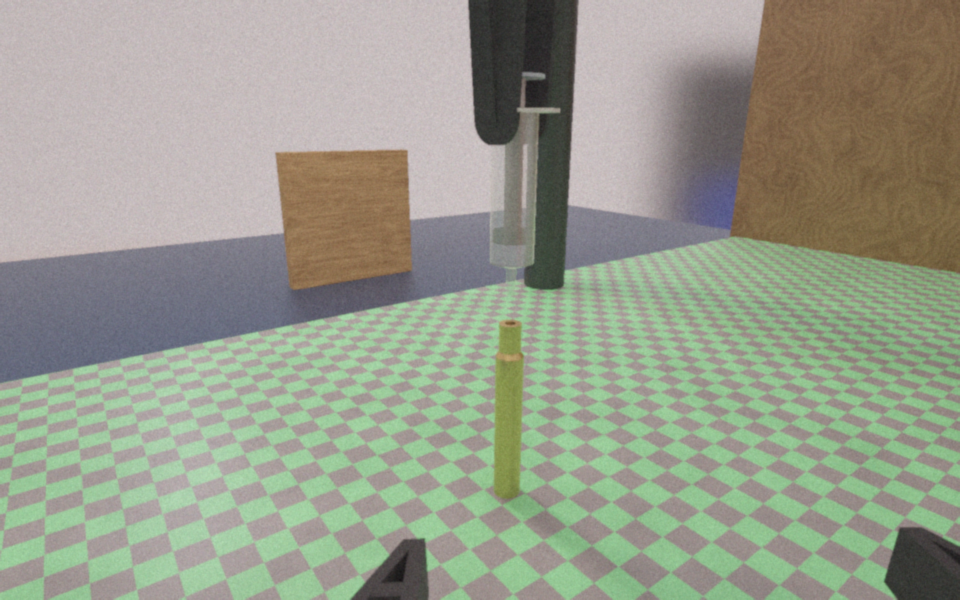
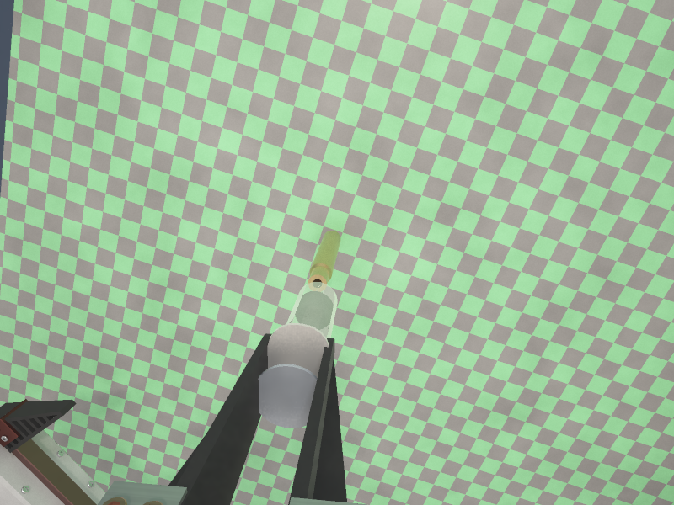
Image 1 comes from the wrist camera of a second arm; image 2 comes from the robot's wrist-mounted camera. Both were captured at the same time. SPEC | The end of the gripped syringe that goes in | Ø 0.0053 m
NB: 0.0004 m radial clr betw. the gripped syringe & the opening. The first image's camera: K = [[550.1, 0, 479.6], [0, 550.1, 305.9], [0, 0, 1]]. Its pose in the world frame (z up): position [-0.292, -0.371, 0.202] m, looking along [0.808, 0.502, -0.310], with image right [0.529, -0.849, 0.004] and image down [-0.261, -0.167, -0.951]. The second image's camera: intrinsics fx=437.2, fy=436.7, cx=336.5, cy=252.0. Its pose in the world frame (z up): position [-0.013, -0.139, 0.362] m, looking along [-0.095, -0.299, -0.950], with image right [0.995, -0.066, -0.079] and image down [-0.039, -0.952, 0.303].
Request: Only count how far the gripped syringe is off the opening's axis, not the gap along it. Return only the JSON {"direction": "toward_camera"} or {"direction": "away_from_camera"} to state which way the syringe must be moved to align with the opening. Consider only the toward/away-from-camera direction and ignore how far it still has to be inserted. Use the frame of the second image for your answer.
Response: {"direction": "away_from_camera"}

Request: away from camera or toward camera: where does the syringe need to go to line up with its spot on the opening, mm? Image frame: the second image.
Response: away from camera, 3.6 mm

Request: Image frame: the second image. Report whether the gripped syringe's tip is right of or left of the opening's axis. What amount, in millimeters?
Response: Right, 3.0 mm

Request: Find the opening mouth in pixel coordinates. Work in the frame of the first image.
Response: (510, 323)

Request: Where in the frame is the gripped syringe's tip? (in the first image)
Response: (510, 293)

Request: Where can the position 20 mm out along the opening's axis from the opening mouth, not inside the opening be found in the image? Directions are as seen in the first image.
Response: (511, 286)

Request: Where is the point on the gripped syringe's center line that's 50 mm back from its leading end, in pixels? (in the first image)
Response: (513, 197)

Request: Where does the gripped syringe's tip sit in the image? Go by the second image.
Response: (320, 288)

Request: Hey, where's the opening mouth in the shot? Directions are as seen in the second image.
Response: (317, 283)

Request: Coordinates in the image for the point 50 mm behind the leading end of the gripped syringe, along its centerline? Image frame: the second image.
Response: (309, 327)

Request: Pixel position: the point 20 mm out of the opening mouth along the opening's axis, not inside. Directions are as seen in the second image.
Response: (313, 296)

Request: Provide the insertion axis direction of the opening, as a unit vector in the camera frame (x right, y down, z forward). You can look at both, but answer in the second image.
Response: [0.08, -0.30, 0.95]

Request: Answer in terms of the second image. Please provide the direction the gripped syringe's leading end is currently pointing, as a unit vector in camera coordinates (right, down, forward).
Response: [0.08, -0.30, 0.95]

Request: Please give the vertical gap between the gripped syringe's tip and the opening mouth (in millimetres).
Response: 14.7 mm

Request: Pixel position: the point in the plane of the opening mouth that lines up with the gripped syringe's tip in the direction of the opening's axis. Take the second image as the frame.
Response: (323, 280)

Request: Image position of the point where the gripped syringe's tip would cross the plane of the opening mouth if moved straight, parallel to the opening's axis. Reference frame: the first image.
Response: (510, 320)
